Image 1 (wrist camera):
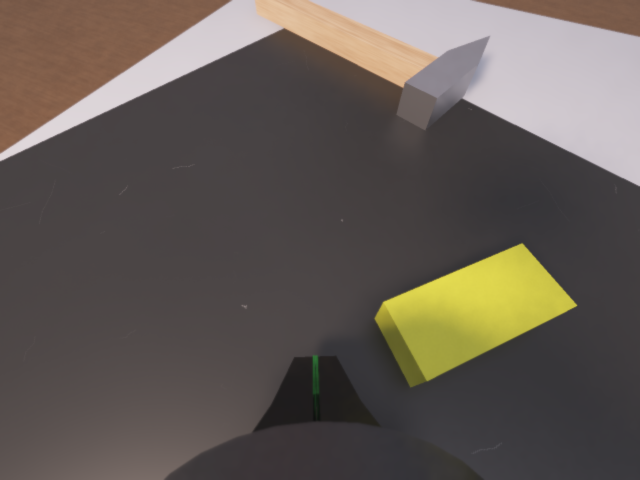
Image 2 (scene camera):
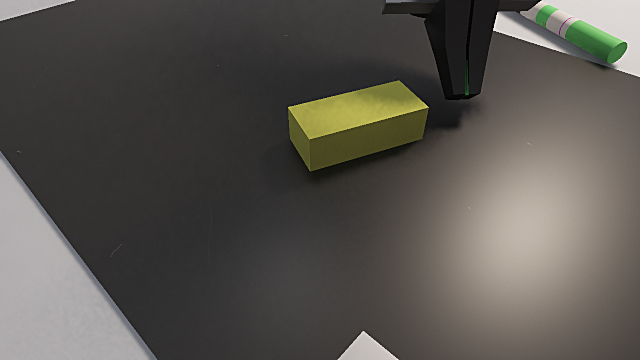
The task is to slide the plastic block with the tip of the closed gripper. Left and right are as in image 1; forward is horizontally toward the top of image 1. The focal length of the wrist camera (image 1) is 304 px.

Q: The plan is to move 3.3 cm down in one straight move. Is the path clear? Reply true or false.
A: false

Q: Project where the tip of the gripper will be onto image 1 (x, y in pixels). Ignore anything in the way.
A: (315, 383)

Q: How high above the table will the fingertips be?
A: -2.1 cm

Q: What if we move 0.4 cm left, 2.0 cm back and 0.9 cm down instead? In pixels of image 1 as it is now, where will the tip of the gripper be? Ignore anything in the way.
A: (304, 435)

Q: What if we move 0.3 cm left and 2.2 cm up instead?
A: (305, 363)

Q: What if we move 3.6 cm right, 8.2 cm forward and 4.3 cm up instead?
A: (406, 134)

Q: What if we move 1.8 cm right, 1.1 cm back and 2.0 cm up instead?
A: (373, 404)

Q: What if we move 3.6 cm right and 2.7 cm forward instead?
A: (401, 305)
